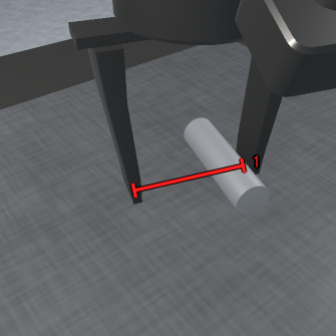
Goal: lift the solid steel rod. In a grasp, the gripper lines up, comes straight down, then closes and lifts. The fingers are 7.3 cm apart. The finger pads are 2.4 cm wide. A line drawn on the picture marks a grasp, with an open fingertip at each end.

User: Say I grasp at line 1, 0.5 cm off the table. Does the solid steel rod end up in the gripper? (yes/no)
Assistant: yes
